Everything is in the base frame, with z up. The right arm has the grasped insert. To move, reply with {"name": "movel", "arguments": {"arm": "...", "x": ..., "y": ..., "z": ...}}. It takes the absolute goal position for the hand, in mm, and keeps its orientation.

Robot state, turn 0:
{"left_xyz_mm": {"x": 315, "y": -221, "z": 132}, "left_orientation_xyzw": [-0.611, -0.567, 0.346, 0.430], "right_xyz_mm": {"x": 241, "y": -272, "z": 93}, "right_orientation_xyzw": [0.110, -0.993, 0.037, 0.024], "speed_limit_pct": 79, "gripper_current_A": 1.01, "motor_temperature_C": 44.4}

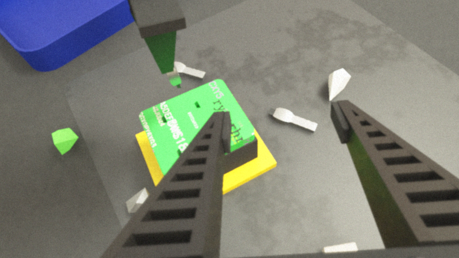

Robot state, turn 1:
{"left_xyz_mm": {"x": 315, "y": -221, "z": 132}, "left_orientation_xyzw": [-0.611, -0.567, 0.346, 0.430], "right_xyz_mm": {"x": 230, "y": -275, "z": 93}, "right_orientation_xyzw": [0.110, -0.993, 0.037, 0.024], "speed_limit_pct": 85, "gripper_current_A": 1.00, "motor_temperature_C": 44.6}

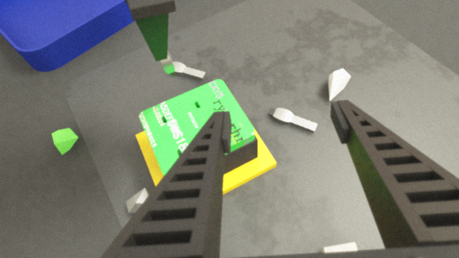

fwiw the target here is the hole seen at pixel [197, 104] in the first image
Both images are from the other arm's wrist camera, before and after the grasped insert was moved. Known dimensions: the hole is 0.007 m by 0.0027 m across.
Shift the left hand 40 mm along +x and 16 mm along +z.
{"name": "movel", "arguments": {"arm": "left", "x": 355, "y": -221, "z": 148}}
